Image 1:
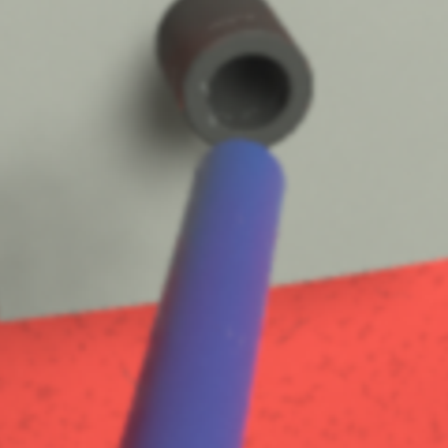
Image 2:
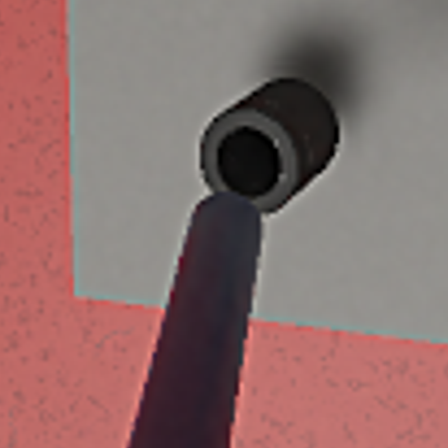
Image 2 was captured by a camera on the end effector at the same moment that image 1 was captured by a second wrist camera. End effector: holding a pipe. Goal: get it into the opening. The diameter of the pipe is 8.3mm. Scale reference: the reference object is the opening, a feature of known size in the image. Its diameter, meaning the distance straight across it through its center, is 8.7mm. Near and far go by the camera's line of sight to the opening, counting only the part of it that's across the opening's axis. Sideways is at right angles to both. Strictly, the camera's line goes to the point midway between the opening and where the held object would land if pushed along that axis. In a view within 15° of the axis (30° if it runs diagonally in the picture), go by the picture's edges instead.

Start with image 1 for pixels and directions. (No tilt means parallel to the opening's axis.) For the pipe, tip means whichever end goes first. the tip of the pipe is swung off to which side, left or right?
right

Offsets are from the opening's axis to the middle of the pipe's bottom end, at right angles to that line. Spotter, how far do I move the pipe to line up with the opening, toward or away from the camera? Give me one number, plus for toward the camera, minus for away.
-3 mm

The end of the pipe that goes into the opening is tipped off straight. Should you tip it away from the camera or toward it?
toward

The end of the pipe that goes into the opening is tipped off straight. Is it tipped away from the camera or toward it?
away

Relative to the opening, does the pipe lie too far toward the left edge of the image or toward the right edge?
It lies too far toward the left edge.

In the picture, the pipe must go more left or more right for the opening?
More right
